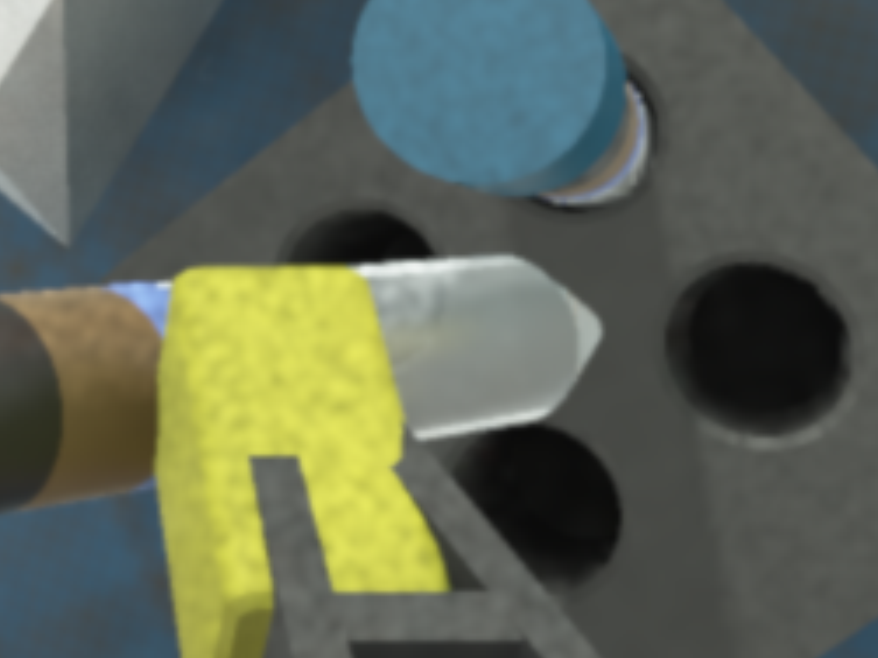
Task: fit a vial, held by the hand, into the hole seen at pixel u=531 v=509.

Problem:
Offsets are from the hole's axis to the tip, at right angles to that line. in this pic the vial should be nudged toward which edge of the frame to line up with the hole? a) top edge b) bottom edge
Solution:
b
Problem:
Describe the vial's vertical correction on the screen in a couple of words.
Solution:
Move it down
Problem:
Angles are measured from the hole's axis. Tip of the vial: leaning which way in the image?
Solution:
Right
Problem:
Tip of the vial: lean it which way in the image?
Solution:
Left
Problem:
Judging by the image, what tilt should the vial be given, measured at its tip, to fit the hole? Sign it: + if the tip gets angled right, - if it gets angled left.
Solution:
-25.3°
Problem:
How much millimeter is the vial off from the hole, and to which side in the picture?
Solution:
5.2 mm to the right
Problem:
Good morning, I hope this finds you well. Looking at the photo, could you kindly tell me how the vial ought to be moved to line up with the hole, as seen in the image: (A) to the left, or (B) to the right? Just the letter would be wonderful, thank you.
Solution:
A
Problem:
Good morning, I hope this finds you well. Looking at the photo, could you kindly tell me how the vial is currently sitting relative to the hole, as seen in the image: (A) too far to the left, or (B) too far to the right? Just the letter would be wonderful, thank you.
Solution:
B
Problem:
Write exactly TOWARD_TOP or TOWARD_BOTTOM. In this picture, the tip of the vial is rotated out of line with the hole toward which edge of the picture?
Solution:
TOWARD_TOP
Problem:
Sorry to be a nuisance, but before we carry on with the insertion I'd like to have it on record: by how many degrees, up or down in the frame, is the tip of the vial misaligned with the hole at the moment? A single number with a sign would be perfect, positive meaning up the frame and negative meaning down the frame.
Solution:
+3.2°
